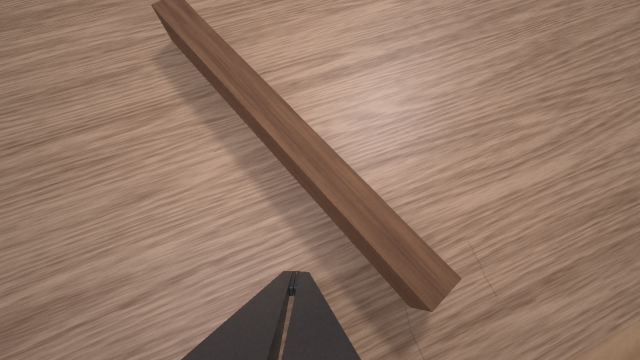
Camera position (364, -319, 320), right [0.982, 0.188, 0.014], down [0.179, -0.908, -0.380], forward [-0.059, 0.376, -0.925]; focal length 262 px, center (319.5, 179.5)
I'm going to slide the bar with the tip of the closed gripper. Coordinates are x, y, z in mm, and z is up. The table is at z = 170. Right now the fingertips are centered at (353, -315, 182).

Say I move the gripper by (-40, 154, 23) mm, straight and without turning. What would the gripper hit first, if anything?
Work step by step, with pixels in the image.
Path of the gripper's tip: (296, 274) to (286, 10)
Height above the table: 12 mm to 35 mm
After 49 mm, a finger hits the bar at (304, 175).
Answer: The bar

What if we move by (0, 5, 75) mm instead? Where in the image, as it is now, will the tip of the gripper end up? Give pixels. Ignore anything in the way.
(279, 236)

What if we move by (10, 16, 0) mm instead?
(322, 246)

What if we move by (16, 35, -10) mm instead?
(339, 217)

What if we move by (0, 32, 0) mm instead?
(309, 212)
